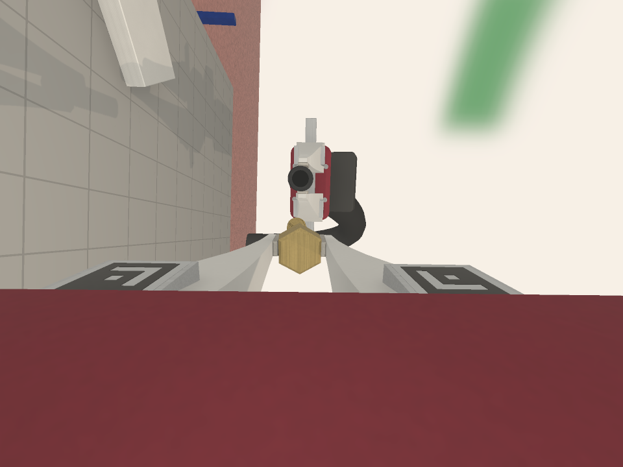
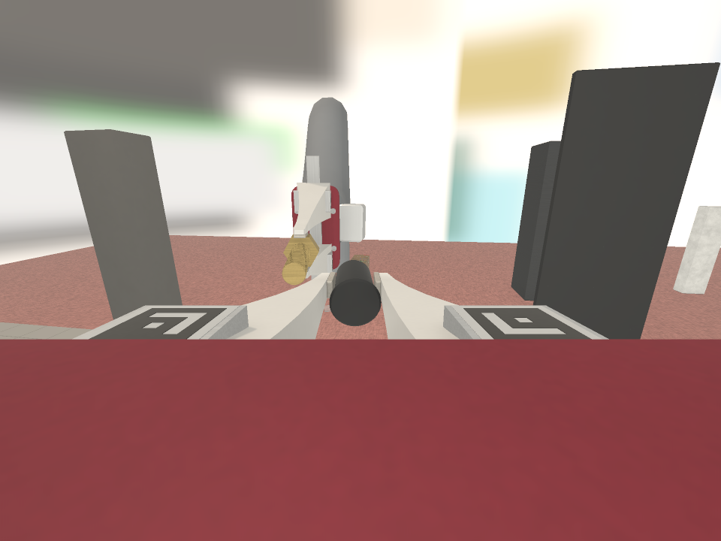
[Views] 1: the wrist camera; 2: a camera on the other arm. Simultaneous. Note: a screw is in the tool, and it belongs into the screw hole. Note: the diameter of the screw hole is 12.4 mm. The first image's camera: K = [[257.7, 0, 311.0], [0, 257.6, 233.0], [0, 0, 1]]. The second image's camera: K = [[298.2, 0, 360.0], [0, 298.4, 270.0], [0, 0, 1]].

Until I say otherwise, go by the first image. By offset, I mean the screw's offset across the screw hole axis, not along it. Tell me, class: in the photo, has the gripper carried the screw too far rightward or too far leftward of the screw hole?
It has carried it too far leftward.
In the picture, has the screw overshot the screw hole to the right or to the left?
It has overshot to the left.
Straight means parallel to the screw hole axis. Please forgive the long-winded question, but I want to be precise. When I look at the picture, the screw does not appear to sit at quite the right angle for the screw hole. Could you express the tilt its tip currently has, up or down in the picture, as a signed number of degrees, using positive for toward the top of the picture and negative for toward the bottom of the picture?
+3°
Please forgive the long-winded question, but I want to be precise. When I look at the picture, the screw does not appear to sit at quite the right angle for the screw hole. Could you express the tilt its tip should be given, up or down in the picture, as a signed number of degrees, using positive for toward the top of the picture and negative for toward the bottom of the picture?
-3°
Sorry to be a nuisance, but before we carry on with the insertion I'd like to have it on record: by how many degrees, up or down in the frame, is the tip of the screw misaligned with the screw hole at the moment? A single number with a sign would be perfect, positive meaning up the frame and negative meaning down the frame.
+3°
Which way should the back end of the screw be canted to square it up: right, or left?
It should be canted left.
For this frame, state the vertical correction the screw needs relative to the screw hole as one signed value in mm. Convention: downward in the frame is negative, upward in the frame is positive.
+28.9 mm
